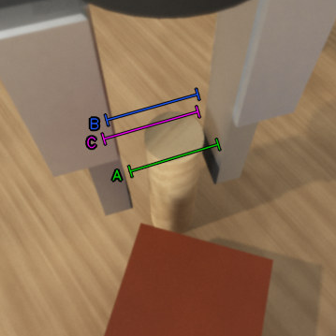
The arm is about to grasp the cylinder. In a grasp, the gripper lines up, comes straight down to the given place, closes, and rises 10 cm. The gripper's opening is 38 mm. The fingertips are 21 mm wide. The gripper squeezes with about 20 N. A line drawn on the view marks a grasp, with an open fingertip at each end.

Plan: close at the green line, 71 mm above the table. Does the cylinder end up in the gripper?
Yes.
